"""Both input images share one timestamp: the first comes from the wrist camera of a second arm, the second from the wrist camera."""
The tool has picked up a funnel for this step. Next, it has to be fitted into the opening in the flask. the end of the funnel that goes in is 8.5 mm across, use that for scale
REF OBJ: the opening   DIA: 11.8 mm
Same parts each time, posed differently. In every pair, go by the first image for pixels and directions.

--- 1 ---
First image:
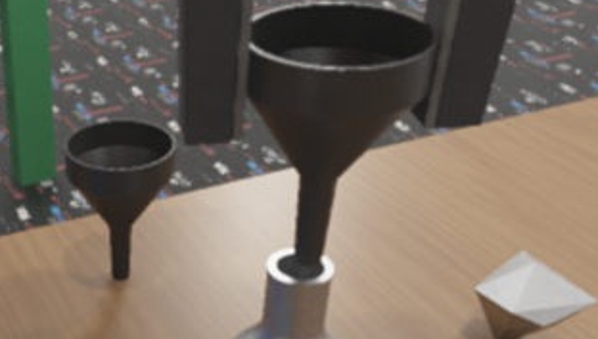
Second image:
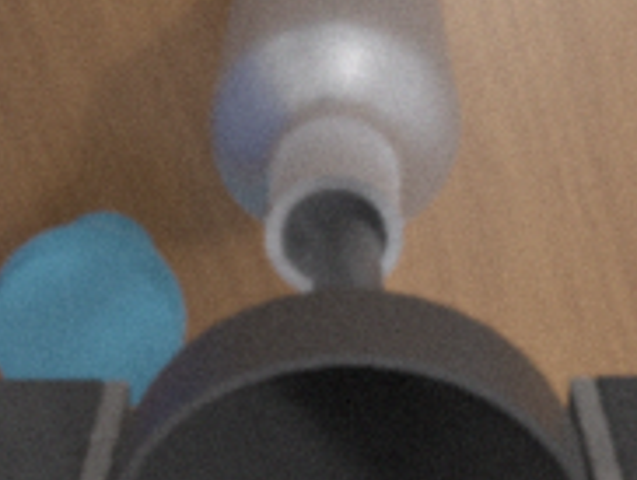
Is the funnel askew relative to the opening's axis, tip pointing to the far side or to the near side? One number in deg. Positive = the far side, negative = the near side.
0

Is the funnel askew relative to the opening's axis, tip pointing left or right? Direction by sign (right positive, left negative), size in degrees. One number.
0
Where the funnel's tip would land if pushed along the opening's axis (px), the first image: (306, 266)

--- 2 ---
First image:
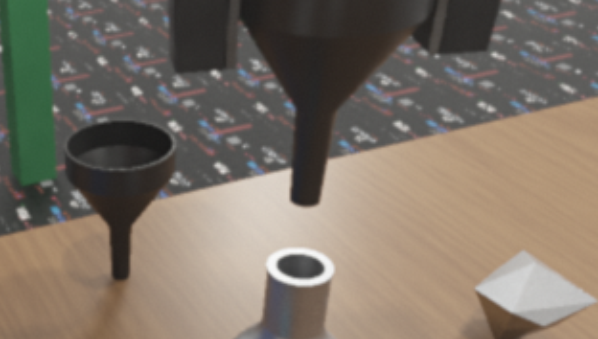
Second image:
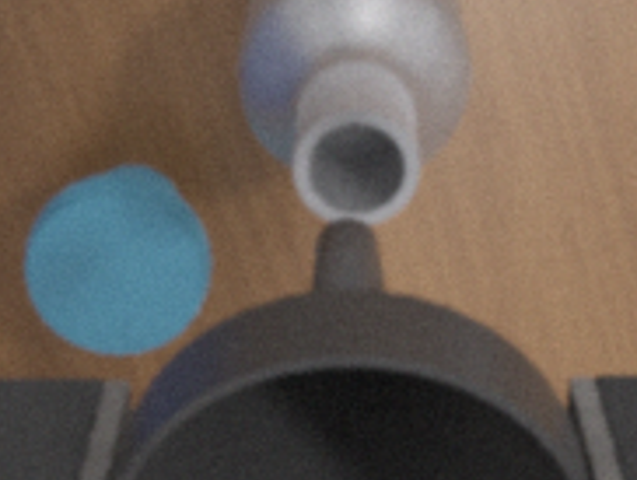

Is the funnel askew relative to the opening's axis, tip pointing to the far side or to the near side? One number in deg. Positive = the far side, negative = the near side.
0

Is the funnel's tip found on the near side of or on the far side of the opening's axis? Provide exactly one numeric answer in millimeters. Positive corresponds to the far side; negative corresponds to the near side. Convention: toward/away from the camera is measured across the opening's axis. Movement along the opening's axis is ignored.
-1

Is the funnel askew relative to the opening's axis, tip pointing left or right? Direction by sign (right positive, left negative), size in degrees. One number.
0
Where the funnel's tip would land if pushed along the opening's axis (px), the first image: (296, 268)
